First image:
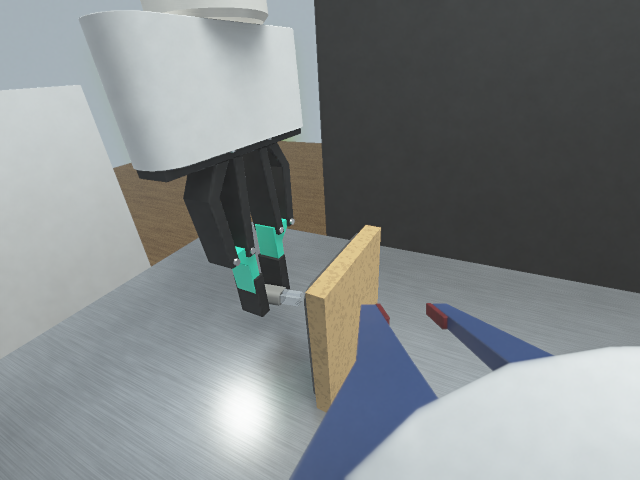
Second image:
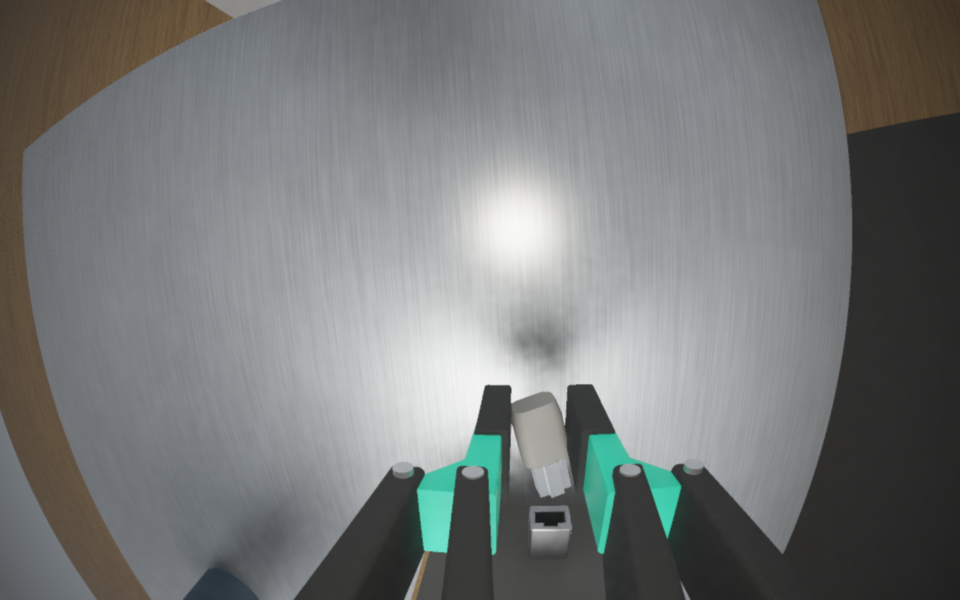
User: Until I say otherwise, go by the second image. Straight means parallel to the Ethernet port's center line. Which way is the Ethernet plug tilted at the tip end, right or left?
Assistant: Right

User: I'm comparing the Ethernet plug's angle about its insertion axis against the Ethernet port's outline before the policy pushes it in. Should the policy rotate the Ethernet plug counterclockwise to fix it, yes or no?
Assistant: No.

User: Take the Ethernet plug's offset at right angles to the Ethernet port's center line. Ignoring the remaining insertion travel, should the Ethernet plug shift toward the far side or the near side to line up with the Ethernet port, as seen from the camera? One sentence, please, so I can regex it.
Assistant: It should shift toward the far side.

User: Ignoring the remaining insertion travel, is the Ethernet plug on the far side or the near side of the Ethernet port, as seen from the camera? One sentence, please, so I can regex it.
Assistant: It is on the near side.

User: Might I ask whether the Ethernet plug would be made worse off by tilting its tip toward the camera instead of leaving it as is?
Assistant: No
